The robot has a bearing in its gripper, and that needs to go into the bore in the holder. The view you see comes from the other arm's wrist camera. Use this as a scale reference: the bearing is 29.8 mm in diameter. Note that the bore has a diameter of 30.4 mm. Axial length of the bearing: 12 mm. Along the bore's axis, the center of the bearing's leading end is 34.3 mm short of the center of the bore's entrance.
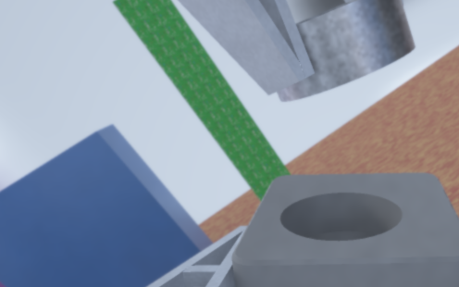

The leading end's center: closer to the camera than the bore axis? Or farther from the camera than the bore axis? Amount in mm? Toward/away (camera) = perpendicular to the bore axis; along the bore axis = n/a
Closer, 6.1 mm
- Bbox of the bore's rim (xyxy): [280, 192, 402, 240]
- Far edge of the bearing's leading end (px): [345, 65]
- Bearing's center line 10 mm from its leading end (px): [328, 23]
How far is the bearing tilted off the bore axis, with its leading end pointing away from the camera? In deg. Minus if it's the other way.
1
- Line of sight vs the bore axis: 67 deg
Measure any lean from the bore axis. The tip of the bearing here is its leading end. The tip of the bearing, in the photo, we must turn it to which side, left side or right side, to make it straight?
left
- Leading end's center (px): [346, 72]
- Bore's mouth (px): [341, 213]
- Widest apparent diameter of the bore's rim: 122 px
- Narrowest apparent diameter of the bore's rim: 48 px
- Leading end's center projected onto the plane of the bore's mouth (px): [350, 223]
